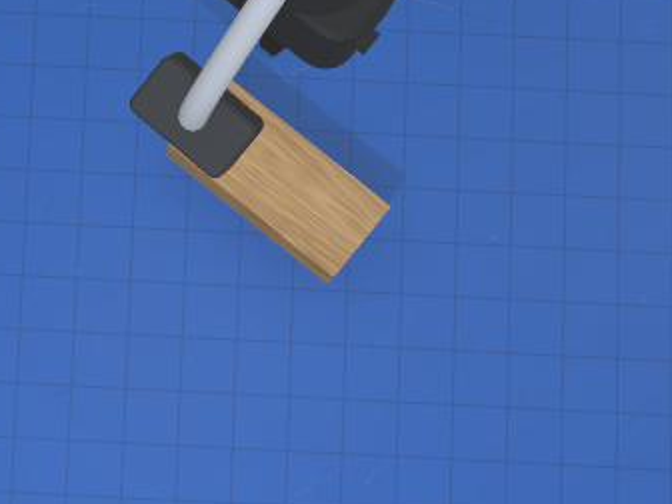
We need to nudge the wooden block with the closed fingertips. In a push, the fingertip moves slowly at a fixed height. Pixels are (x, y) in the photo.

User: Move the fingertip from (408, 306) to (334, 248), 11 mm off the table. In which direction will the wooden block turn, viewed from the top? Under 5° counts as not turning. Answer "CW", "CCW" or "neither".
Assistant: neither
